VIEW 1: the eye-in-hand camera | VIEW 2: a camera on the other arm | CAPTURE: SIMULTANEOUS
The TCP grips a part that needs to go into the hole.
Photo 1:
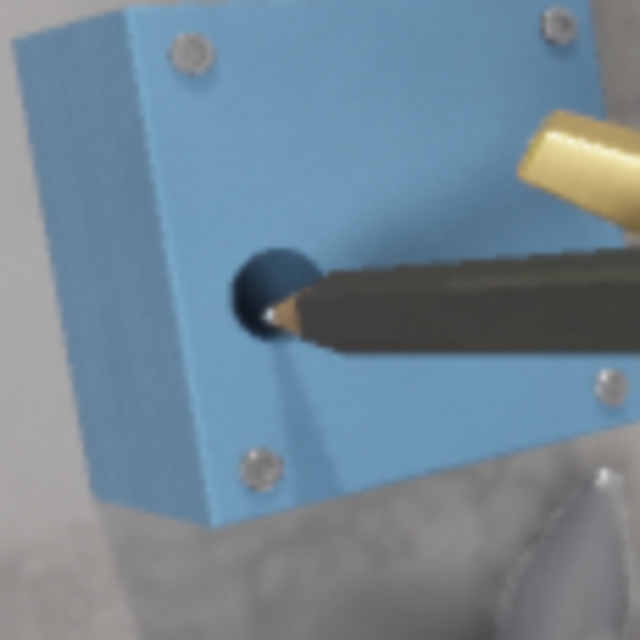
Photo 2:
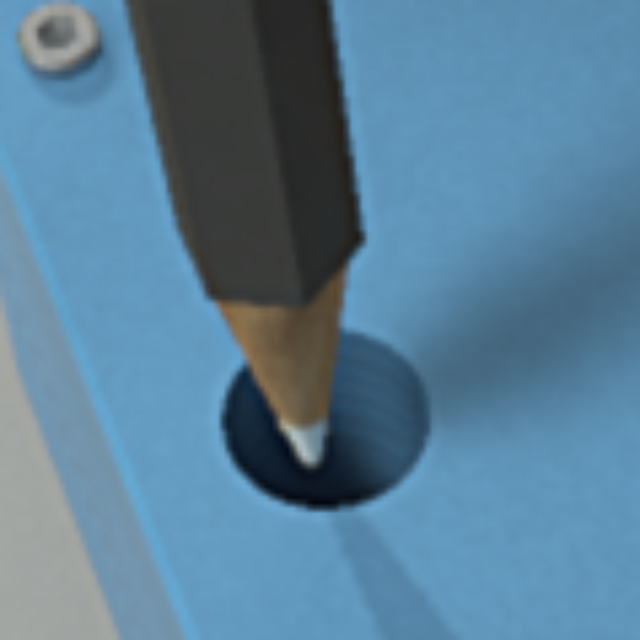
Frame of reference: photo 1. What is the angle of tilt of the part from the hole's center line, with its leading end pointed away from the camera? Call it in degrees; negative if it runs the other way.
+3.4

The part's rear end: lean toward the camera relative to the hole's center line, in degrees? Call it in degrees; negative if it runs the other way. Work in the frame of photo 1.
+3.4

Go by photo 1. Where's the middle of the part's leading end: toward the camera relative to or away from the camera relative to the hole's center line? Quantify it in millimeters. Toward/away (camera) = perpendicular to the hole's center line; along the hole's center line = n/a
Toward, 1.1 mm

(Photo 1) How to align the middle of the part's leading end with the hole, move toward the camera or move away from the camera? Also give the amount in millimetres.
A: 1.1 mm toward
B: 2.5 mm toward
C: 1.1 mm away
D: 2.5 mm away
C

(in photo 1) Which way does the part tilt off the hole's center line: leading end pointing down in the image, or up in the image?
Down

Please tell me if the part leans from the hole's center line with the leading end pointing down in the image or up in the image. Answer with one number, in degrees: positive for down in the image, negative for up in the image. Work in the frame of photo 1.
+1.6

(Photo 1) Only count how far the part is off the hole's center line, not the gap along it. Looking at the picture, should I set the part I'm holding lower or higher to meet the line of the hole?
higher
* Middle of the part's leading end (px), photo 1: [269, 315]
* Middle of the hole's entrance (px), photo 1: [280, 296]
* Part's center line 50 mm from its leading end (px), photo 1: [455, 308]
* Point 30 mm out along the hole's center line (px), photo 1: [400, 298]
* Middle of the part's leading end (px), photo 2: [311, 456]
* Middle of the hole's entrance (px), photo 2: [326, 417]
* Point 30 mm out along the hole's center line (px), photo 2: [307, 69]
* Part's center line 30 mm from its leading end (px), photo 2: [246, 103]
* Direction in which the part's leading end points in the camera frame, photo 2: [0.09, 0.55, 0.83]
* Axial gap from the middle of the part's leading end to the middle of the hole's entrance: 0.2 mm
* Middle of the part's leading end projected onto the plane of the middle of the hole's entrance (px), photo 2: [311, 458]
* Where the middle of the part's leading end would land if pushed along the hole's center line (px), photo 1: [269, 315]

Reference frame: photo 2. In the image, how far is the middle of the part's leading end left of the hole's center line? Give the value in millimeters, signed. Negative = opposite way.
+0.8

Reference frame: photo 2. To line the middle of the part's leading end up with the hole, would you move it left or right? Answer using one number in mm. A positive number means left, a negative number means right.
-0.8

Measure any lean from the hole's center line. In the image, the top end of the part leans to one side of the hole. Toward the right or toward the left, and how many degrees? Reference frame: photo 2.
Toward the left, 3.5°

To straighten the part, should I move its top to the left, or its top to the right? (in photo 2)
Top to the right
